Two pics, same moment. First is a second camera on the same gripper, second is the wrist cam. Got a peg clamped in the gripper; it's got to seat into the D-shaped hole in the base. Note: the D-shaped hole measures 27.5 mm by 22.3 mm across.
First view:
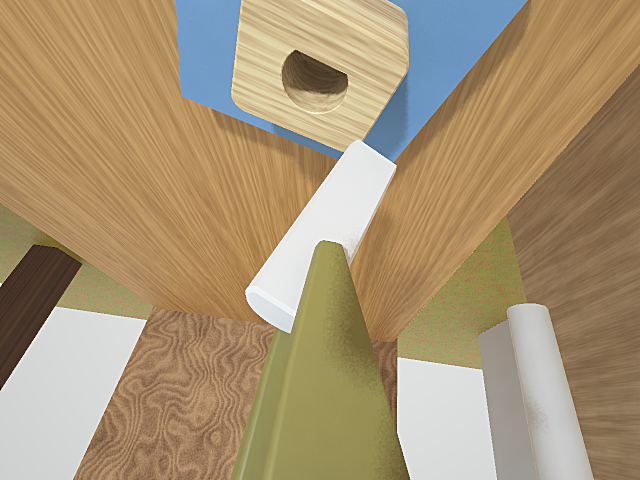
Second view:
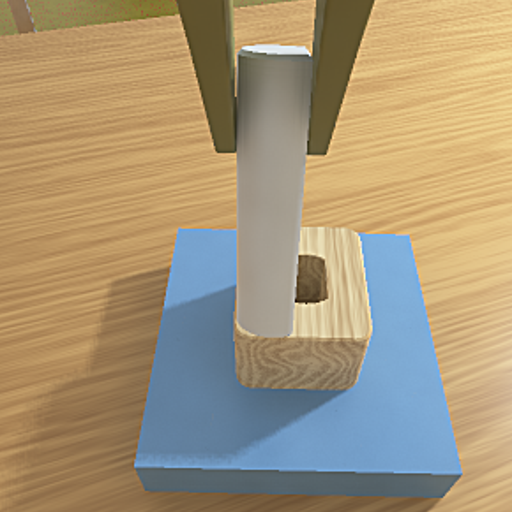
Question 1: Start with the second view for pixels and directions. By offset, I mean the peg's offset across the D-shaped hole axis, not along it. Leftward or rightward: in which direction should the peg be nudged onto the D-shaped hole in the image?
Rightward

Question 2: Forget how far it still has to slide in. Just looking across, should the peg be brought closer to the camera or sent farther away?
farther away

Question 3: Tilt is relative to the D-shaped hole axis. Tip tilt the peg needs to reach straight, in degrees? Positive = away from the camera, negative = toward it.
+18°

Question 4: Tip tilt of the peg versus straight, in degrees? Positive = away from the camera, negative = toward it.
-18°

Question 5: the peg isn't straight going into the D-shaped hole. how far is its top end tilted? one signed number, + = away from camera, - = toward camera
+18°
